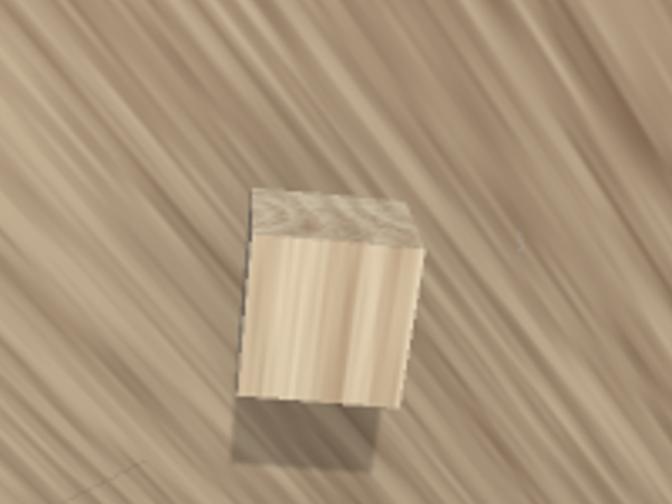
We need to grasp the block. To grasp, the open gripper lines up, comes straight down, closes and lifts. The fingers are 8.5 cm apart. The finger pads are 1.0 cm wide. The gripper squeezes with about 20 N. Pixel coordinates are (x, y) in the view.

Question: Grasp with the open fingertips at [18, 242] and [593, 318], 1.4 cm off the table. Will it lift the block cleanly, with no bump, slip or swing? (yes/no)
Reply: yes
